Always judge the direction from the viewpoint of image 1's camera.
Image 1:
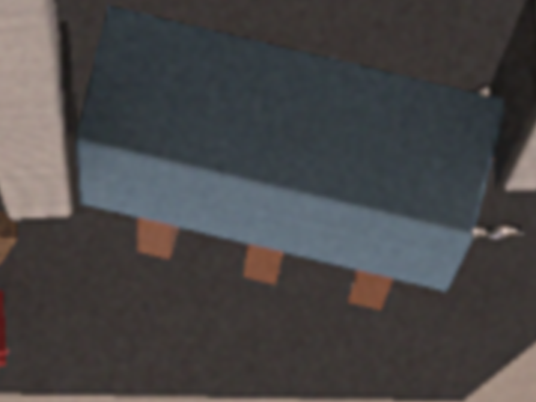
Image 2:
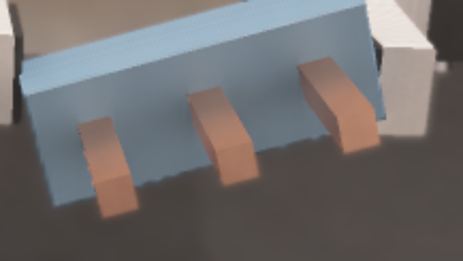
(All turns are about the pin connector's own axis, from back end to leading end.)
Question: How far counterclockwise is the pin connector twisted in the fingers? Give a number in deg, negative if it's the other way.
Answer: -17
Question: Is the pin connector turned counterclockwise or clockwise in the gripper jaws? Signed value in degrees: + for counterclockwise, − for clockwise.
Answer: -17
